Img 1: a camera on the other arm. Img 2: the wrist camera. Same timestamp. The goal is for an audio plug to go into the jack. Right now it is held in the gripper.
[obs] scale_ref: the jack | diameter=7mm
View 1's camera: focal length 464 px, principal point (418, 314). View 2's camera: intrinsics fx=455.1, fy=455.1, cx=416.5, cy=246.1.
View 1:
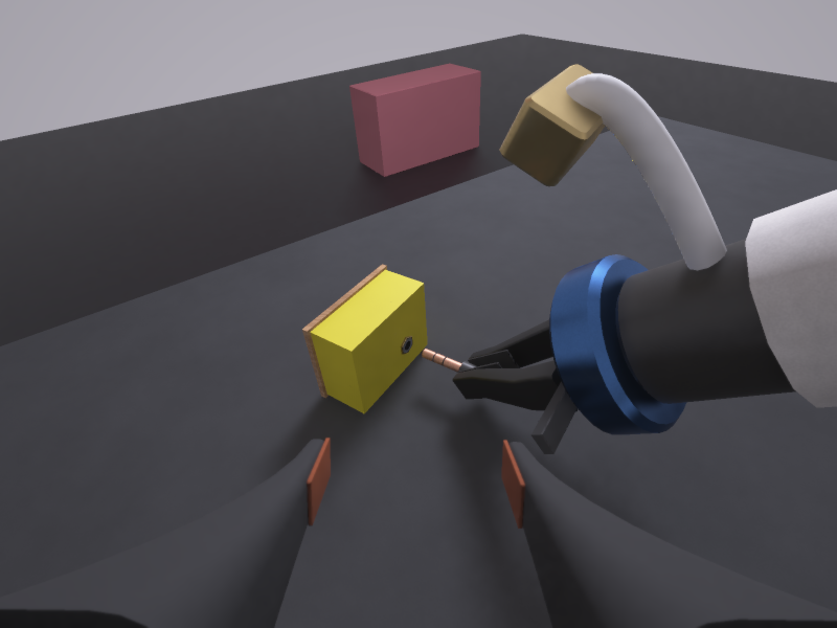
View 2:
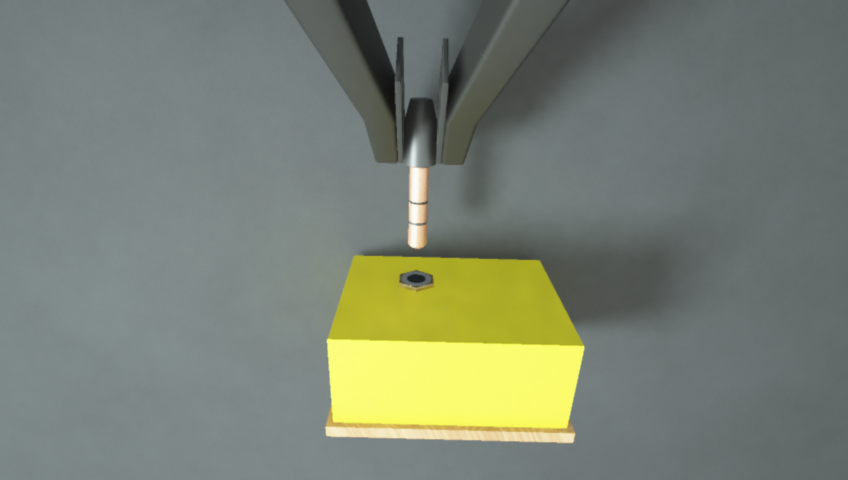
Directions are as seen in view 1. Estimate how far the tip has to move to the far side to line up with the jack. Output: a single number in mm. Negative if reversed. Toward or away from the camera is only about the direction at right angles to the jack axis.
0
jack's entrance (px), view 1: (407, 345)
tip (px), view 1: (423, 352)
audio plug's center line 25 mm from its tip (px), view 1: (455, 366)
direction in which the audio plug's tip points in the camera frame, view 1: [-0.83, -0.31, 0.46]
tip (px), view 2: (417, 245)
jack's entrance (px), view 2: (416, 278)
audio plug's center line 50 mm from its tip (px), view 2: (421, 99)
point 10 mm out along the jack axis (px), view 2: (416, 254)
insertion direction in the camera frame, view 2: [-0.02, 0.91, 0.42]
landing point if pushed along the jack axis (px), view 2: (416, 278)
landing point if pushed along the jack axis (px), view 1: (407, 345)
